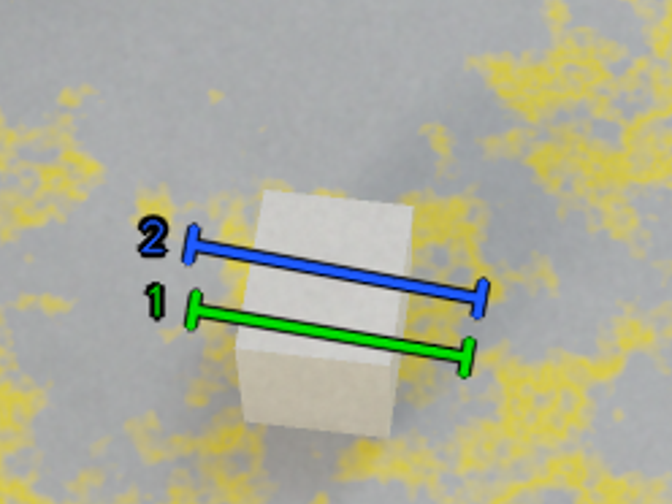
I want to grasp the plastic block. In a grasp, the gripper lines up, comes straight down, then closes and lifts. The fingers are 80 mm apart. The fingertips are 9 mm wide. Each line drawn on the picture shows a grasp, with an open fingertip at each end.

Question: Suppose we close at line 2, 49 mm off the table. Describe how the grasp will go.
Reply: The fingers miss it, and close on air.
